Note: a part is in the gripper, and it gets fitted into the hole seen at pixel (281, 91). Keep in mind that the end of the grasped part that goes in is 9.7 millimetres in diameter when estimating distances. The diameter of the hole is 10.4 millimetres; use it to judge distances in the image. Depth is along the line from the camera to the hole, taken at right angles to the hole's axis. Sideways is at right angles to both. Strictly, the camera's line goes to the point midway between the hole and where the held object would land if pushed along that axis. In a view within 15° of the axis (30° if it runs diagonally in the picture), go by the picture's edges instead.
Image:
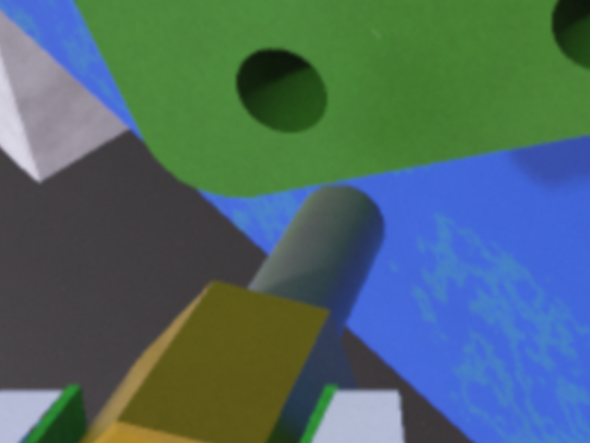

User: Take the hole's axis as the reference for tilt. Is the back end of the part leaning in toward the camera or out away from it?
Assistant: toward
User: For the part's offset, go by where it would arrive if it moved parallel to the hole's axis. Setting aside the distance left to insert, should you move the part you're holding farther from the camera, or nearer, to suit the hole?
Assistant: Nearer
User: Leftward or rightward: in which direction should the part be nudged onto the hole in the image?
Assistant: Leftward
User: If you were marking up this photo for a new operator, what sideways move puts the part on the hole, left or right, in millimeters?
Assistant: Left, 12.5 mm
